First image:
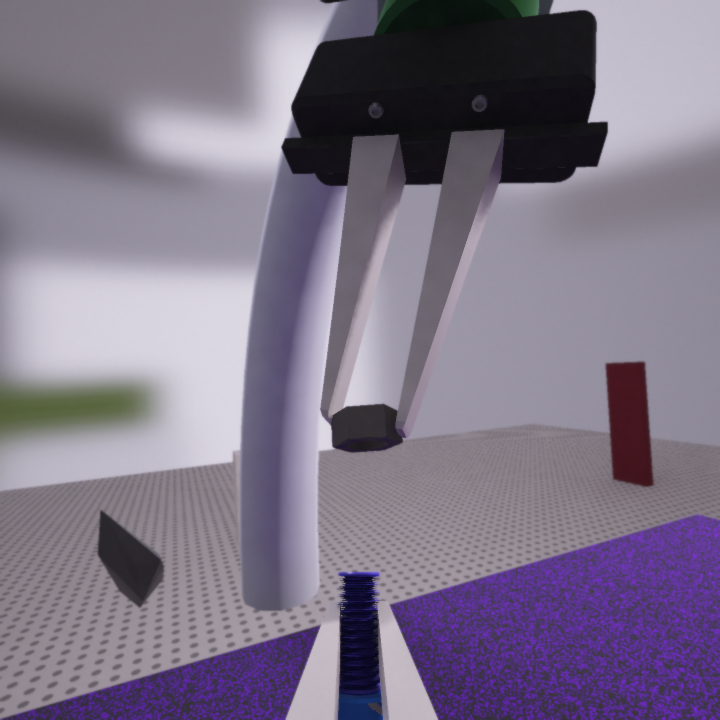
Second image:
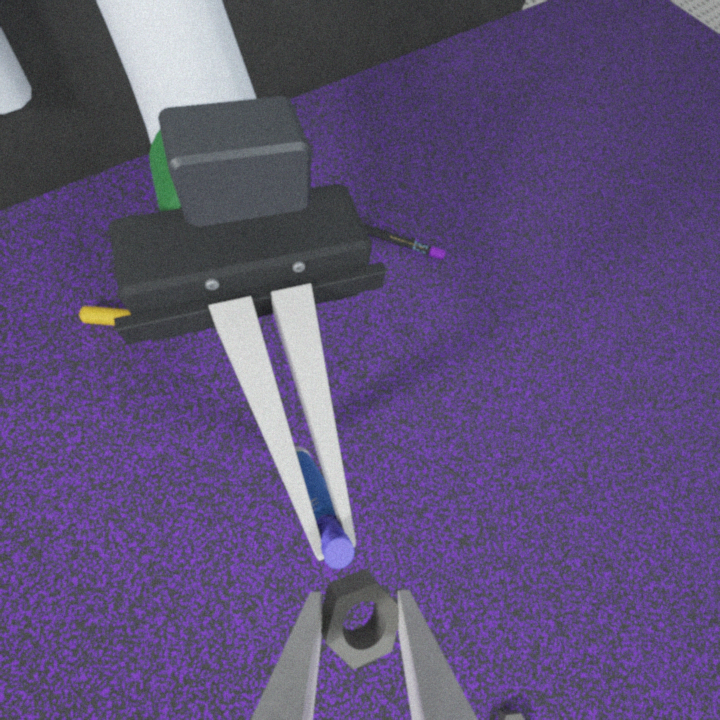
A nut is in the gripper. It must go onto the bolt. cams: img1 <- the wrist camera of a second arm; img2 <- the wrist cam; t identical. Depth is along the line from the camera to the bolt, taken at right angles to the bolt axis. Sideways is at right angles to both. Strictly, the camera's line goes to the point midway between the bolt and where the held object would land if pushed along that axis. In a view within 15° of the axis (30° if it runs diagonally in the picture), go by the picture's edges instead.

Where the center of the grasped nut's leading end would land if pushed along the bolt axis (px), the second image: (332, 554)
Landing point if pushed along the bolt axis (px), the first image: (368, 572)
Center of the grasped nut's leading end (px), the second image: (354, 607)
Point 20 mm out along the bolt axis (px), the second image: (354, 586)
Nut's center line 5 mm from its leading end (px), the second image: (360, 617)
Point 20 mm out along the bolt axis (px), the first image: (359, 483)
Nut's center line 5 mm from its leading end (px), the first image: (366, 426)
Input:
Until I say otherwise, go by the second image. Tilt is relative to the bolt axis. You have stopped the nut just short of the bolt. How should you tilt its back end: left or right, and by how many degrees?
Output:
Left, 4°
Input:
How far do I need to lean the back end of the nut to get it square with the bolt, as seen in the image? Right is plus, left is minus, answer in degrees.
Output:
-4°
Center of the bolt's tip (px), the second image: (339, 553)
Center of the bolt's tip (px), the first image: (358, 572)
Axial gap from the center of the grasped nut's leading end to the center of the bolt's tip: 29.4 mm
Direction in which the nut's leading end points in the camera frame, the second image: [-0.29, 0.06, 0.95]
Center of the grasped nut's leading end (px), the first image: (367, 445)
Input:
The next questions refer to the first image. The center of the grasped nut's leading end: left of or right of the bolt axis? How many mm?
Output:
2.2 mm right
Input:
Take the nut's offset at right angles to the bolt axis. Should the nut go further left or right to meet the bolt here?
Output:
left
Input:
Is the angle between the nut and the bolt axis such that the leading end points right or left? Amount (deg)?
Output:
4° right
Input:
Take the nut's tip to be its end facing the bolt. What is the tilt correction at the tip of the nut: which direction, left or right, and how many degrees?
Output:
Left, 4°
